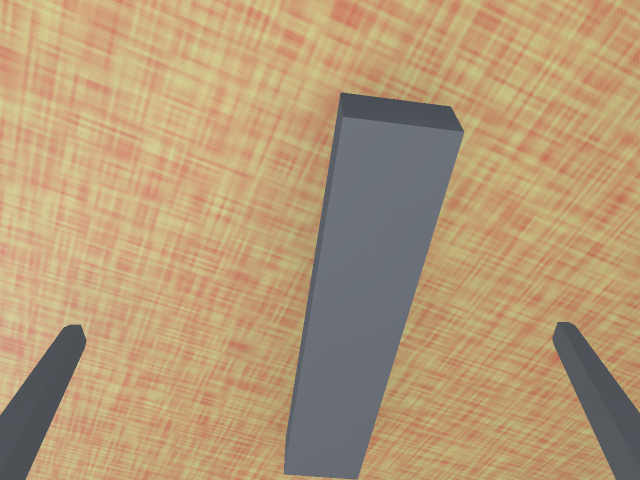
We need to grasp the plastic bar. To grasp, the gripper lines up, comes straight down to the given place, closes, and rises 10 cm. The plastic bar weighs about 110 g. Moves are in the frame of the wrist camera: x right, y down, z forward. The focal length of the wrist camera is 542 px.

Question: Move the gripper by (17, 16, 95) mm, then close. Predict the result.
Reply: It's held firmly, and lifts cleanly.
